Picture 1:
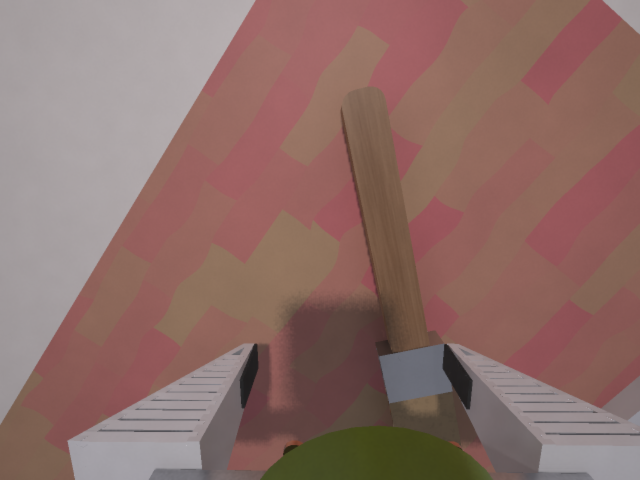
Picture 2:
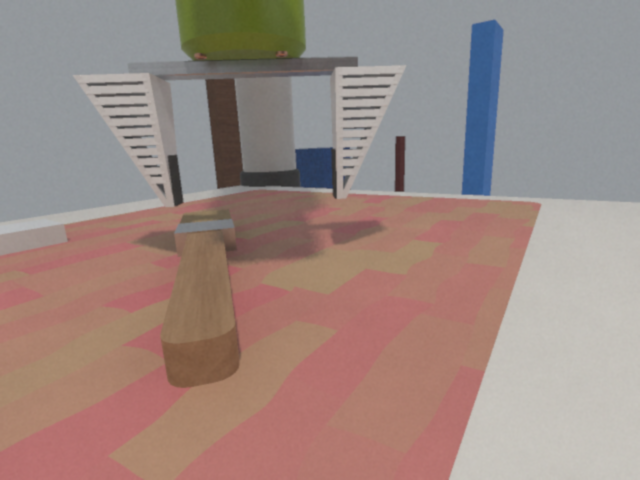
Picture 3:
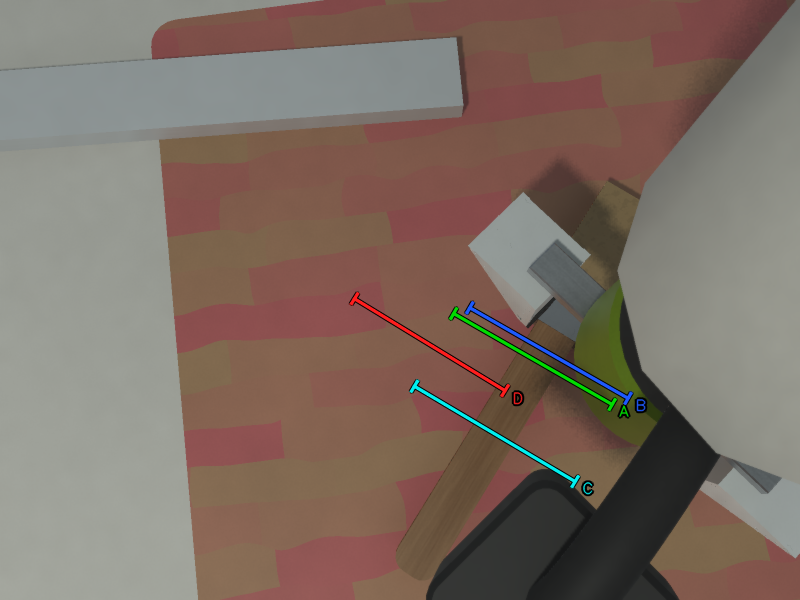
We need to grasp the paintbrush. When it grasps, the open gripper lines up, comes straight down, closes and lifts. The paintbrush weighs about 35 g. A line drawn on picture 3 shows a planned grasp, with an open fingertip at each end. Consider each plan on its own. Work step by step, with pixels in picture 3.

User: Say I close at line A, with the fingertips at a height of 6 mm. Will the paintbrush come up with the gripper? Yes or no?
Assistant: Open fingertips: [453, 313] and [612, 404]
Way in: clear.
The fingers overlap it by 6 mm from their tips.
Width at the pads: 18 mm
Once gripped, the pads press on it head-on.
Weight: about 35 g
Center of mass: [541, 355], 3 mm horizontally from the middle of where it's gripped
The pads can hold that.
Answer: Yes

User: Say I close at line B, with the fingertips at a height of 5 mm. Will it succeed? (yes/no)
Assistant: Open fingertips: [469, 307] and [628, 398]
Way in: clear.
The fingers overlap it by 7 mm from their tips.
Width at the pads: 17 mm
Once gripped, the pads press on it head-on.
Weight: about 35 g
Center of mass: [541, 355], 3 mm horizontally from the middle of where it's gripped
The pads can hold that.
Answer: yes
